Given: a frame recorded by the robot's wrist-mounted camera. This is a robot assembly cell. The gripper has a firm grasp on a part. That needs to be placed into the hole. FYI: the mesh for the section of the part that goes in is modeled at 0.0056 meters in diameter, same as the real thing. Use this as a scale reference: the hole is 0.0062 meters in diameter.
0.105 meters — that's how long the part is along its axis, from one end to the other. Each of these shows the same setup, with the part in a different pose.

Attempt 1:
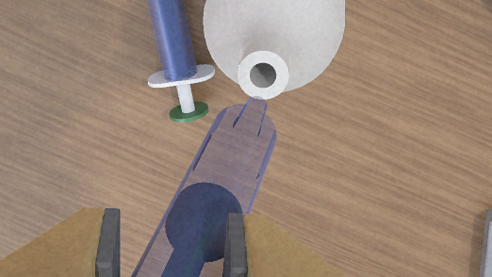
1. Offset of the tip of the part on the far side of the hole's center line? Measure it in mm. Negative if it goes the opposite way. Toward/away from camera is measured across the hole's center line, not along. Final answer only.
-2.1
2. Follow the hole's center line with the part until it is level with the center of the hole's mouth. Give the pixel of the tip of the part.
(264, 66)

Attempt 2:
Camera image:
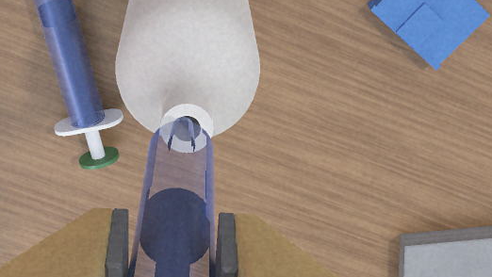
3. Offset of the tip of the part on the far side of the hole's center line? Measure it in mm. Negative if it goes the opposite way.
-3.6
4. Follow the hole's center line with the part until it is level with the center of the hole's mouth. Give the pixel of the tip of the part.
(183, 113)
